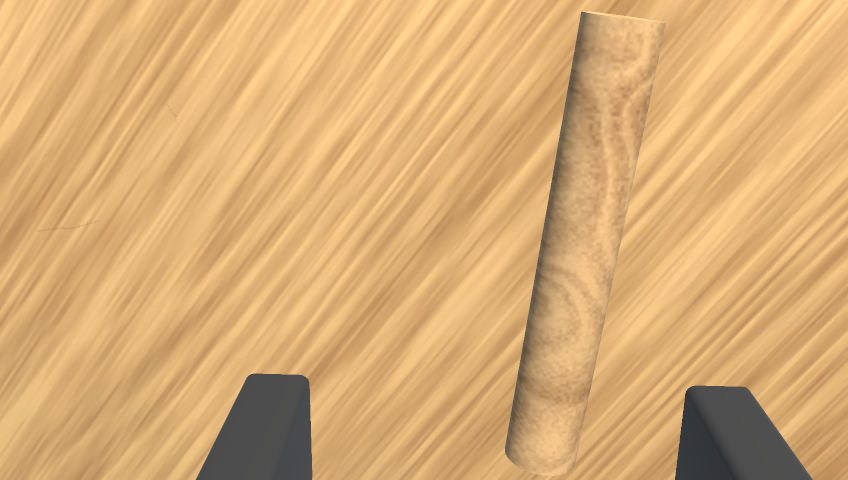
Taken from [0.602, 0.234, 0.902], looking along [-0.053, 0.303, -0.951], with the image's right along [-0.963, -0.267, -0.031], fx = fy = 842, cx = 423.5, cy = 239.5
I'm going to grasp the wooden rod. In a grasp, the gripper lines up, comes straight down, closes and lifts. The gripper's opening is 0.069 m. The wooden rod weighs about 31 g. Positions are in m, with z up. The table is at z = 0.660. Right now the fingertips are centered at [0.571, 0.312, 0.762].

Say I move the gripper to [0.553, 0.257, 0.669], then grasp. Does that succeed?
Yes
